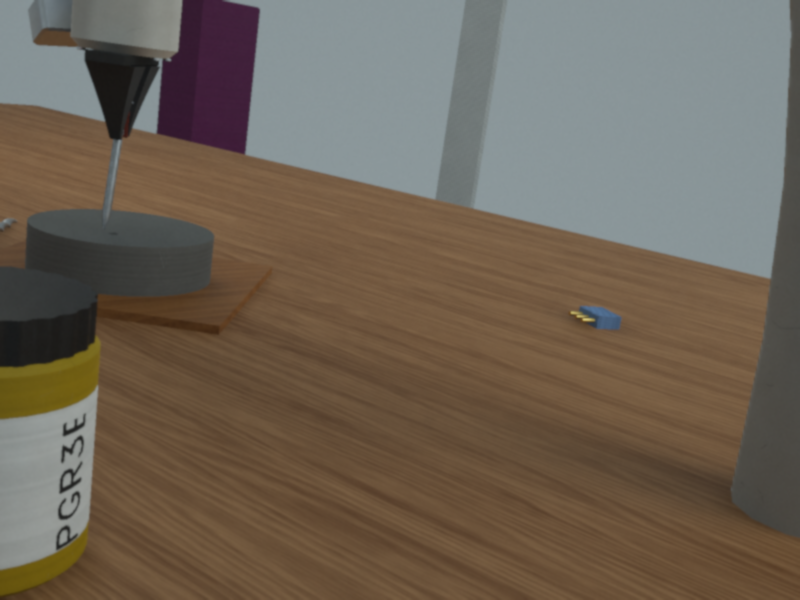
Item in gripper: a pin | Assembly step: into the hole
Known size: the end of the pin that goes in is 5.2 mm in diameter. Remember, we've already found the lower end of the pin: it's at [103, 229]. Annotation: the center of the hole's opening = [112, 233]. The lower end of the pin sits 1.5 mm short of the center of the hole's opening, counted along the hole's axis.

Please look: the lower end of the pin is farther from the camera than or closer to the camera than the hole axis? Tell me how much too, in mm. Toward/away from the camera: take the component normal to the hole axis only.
Unclear from this view: probably between 6.0 mm closer and 7.0 mm farther. A closer look or another angle would help.
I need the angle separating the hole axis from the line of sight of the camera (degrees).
78 deg
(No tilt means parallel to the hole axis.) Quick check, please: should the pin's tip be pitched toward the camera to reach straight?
No
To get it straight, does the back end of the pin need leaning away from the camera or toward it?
Toward the camera
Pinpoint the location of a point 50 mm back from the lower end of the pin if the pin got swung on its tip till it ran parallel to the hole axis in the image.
[109, 144]
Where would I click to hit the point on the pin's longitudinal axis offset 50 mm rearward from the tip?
[116, 145]
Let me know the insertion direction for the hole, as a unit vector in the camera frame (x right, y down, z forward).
[-0.14, 0.96, 0.24]
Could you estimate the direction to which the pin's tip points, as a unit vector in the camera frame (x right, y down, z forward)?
[-0.14, 0.99, -0.05]
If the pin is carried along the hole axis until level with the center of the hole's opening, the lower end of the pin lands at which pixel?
[103, 232]
